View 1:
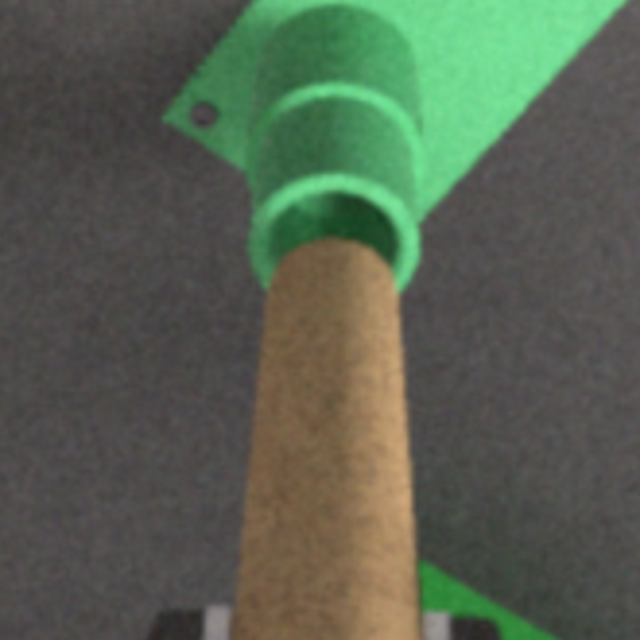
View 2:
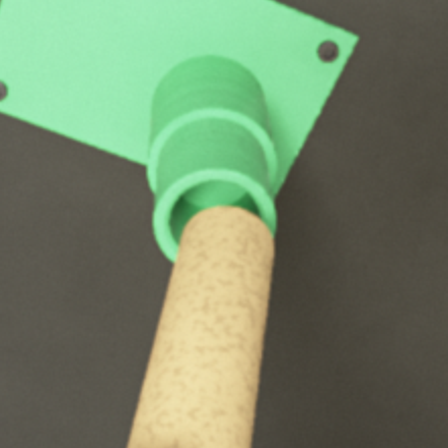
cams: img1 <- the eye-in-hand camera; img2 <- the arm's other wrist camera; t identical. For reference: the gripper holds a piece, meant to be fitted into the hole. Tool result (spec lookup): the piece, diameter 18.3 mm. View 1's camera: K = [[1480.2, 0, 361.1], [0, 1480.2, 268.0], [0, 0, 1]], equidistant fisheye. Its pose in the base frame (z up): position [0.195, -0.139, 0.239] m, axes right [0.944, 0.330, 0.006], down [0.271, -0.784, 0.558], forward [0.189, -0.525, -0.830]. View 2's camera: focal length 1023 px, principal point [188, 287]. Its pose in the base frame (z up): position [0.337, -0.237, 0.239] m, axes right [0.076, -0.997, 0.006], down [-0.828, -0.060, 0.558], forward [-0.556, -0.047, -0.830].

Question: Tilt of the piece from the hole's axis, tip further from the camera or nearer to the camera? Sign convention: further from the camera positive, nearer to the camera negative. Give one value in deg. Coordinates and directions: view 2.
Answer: -1
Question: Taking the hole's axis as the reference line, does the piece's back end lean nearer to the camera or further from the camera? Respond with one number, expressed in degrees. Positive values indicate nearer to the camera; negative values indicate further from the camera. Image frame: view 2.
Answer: -1
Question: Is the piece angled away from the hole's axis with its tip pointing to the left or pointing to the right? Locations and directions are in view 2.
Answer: Right
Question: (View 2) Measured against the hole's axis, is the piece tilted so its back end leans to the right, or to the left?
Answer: Left
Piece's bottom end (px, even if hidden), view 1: [332, 295]
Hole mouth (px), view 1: [333, 249]
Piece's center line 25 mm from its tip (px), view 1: [330, 383]
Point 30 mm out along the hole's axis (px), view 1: [331, 377]
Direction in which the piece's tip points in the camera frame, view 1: [-0.01, -0.43, 0.90]
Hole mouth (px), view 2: [215, 225]
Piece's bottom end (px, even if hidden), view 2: [227, 244]
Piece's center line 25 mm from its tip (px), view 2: [213, 321]
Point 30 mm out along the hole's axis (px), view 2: [219, 310]
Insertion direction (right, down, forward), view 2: [-0.01, -0.56, 0.83]
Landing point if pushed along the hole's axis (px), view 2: [226, 223]
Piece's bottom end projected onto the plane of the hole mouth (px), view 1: [332, 263]
